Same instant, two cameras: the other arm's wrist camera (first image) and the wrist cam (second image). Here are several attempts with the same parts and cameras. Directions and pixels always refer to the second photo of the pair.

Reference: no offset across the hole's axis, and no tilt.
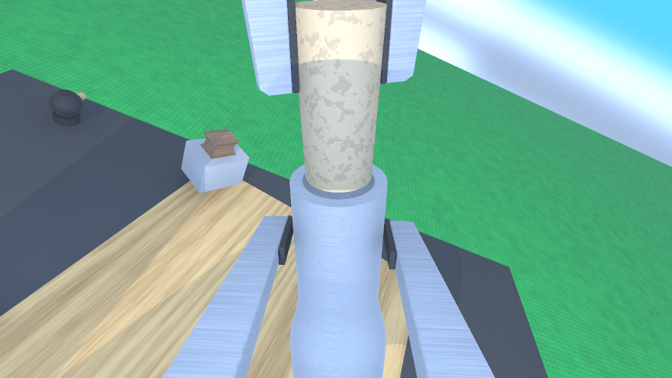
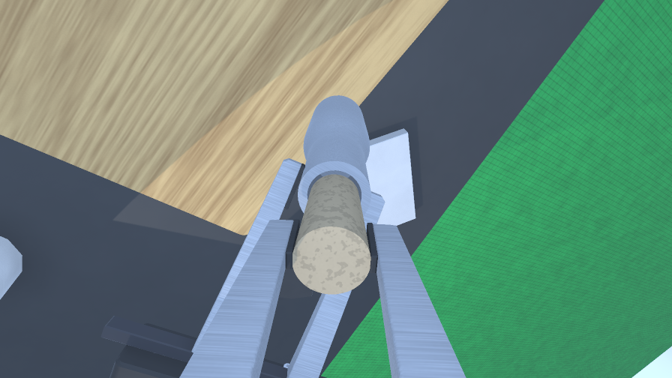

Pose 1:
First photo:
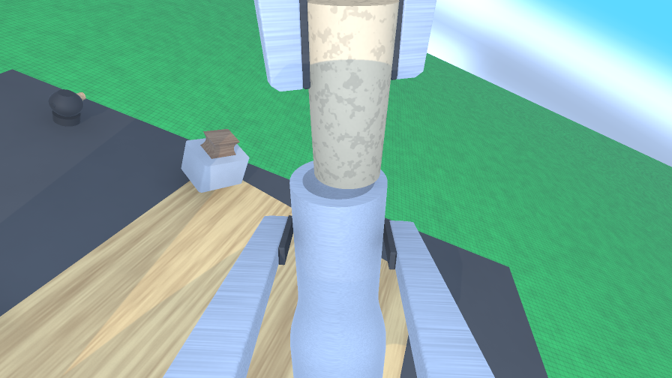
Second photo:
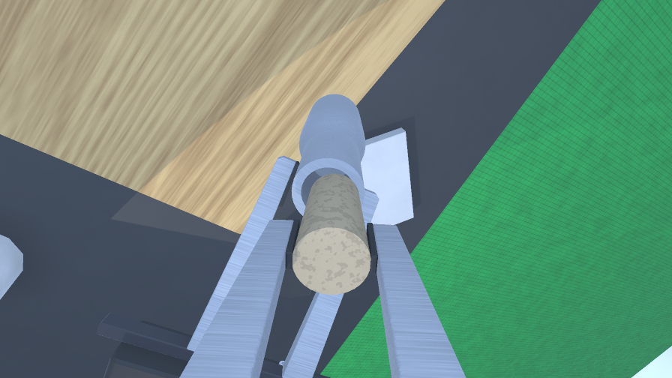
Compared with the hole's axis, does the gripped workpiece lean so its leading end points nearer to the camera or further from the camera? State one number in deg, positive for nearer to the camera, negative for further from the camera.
1
